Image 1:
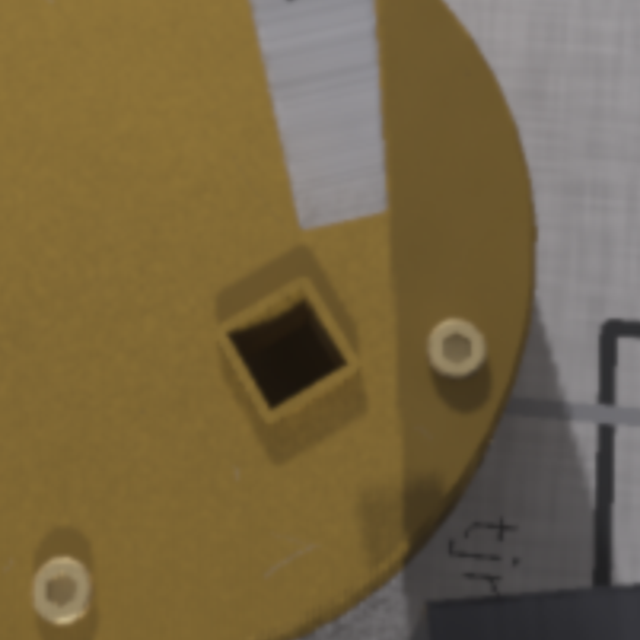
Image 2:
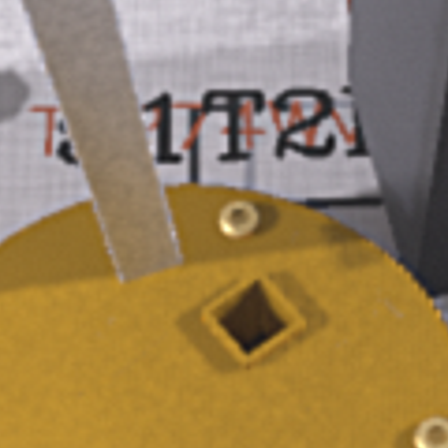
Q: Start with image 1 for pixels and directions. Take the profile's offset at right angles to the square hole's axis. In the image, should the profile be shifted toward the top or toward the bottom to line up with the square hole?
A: Toward the bottom

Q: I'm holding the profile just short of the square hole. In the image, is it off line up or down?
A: up

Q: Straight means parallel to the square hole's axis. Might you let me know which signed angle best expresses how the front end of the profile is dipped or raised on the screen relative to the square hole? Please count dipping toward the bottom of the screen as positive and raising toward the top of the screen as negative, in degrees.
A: +2.1°

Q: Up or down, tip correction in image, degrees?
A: Up 2.1°

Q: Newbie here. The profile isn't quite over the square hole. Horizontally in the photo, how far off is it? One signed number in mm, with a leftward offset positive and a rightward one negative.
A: -6.2 mm

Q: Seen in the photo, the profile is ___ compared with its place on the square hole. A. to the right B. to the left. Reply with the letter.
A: A

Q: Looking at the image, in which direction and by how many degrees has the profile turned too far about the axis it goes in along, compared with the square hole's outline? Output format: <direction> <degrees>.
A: clockwise 18.2

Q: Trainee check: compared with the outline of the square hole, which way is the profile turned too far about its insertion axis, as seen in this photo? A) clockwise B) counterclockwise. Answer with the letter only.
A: A
